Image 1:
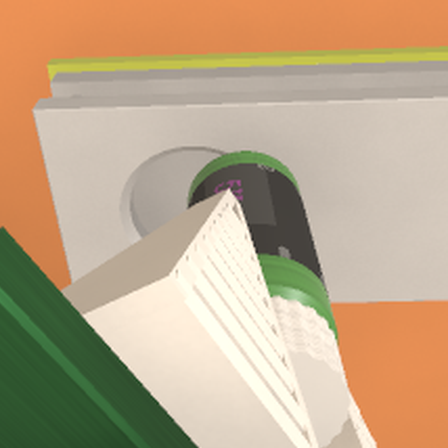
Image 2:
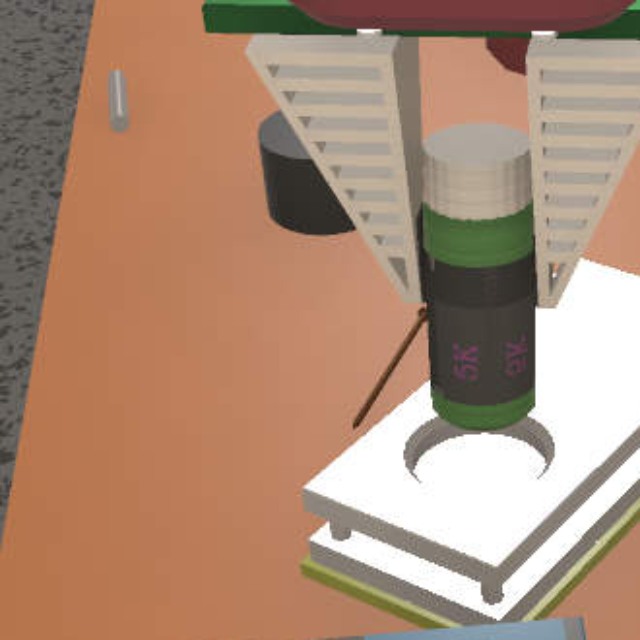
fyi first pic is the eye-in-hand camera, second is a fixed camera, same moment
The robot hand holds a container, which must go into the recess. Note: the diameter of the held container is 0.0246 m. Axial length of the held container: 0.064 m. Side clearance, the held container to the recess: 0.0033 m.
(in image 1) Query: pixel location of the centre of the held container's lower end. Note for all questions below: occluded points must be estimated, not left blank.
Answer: [243, 198]
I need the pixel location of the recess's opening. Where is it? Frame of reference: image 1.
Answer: [197, 215]
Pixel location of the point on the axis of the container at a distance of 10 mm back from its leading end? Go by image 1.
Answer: [246, 221]
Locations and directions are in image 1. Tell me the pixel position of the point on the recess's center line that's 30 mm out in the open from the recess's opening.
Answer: [184, 298]
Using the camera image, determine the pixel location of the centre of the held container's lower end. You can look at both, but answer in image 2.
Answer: [483, 408]
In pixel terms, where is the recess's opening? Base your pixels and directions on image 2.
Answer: [479, 450]
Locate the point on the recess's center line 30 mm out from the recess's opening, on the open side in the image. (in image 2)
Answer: [473, 340]
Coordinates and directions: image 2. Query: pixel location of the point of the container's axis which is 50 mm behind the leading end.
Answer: [478, 206]
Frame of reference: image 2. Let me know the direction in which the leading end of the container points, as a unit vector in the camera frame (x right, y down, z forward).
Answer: [0.03, 0.78, 0.63]
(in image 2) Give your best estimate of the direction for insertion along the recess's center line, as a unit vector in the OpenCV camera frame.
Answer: [0.05, 0.71, 0.70]
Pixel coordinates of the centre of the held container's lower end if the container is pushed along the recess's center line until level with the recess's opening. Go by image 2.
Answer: [484, 419]
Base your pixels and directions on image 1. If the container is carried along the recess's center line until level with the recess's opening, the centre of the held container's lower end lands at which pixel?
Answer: [244, 191]
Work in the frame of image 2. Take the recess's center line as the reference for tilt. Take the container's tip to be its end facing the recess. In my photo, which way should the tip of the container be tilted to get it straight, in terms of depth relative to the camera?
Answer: Away from the camera
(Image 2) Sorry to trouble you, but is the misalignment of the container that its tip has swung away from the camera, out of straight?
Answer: No
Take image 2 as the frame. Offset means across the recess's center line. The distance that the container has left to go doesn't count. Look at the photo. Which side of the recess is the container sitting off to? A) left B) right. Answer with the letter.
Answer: B
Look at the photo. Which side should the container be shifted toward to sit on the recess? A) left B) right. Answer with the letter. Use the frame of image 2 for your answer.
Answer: A
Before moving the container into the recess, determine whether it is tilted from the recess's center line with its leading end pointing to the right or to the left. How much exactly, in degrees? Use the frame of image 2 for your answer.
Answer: left, 1°
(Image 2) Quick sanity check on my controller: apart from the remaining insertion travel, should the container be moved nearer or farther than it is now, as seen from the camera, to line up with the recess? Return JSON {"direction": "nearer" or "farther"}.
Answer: {"direction": "nearer"}
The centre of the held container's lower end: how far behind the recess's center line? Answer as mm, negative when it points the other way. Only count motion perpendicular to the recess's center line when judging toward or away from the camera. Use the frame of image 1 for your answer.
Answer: -7.6
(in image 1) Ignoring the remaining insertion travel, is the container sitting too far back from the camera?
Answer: No.
